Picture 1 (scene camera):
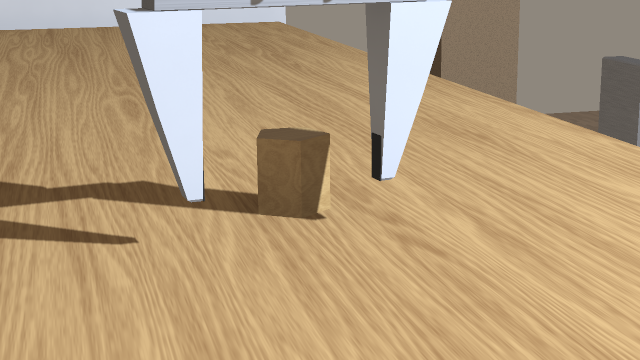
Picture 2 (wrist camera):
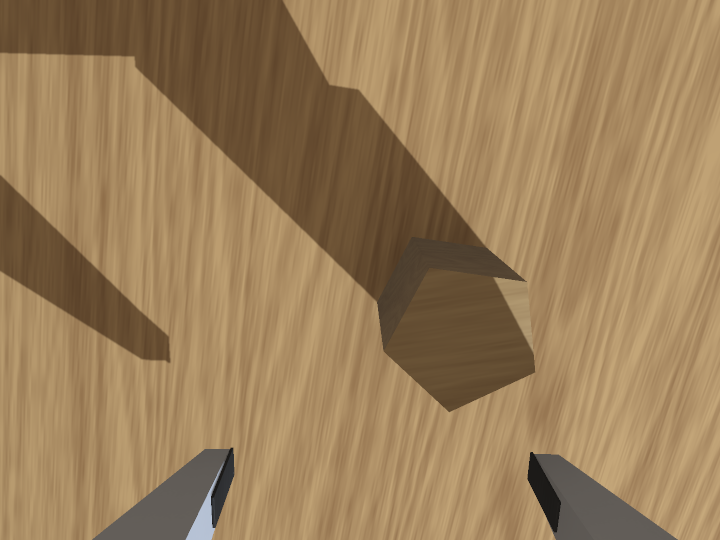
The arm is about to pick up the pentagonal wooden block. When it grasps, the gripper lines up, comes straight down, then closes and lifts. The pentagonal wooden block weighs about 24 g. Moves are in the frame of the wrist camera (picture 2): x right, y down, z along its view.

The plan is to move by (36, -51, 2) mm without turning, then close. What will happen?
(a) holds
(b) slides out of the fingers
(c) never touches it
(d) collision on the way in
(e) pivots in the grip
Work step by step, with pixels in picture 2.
Open fingertips: (354, 288) and (644, 294)
Their height above the table: 9 mm
Way in: clear.
The fingers overlap it by 31 mm from their tips.
Width at the pads: 35 mm
Once gripped, the pads press on it about 20° from head-on.
Weight: about 24 g
Center of mass: (450, 312), 3 mm horizontally from the middle of where it's gripped
The pads can hold that.
Answer: a
